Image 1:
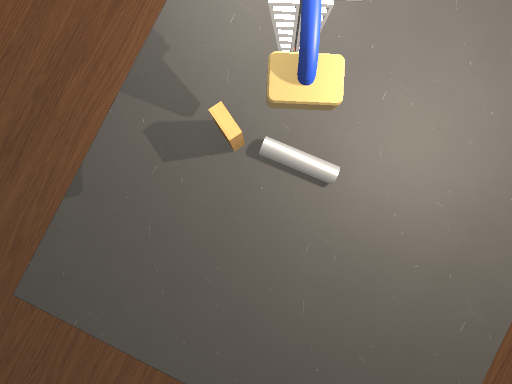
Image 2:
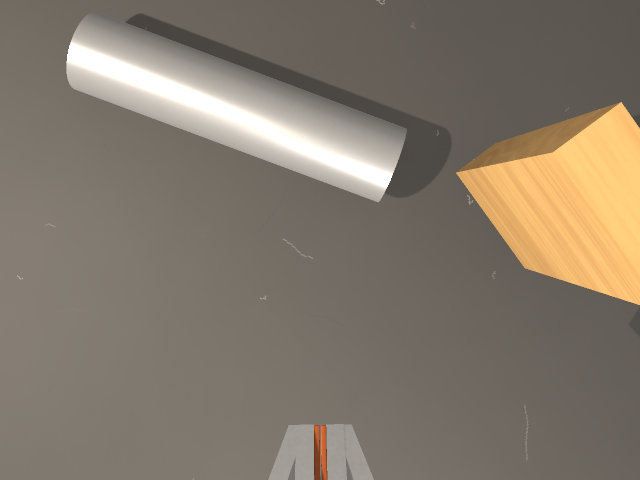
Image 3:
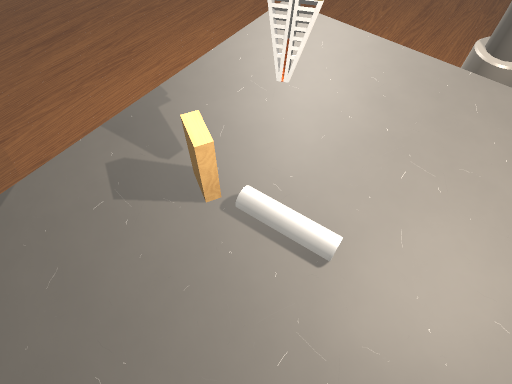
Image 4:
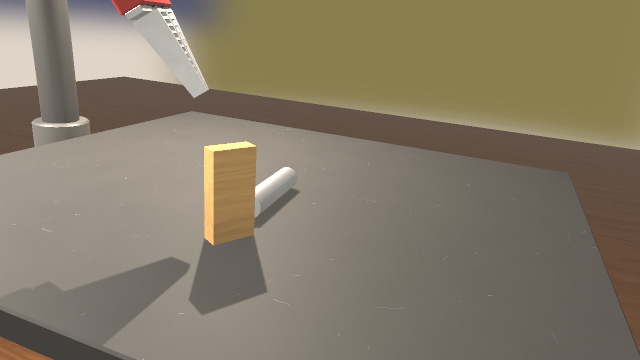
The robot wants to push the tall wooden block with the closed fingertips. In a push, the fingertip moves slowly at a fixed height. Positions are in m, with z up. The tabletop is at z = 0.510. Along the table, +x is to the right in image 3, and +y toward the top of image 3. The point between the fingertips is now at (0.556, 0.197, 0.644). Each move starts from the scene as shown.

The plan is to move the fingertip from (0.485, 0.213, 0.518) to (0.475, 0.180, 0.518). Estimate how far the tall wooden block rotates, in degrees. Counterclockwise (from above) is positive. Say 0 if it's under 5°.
25

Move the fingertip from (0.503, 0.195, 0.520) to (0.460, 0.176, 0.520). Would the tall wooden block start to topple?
No

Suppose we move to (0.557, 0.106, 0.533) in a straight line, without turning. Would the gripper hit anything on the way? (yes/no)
yes

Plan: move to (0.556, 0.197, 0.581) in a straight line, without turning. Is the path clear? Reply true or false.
true

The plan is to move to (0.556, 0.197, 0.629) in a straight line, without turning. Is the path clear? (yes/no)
yes

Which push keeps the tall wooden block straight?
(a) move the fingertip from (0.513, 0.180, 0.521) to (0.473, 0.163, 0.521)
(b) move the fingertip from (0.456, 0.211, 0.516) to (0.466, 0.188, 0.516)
(b)

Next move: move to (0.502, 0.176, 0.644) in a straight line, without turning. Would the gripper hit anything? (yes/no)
no
